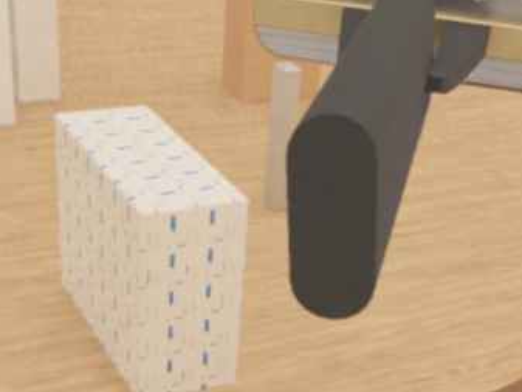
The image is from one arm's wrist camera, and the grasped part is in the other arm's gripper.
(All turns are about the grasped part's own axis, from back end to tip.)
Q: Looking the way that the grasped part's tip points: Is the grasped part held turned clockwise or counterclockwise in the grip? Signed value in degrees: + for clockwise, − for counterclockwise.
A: 7
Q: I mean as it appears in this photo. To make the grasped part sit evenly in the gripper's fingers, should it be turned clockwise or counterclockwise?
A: clockwise
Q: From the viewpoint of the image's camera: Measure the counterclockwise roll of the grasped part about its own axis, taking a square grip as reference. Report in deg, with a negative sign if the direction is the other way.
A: 7
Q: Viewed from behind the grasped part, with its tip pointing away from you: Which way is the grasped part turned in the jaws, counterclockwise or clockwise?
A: clockwise
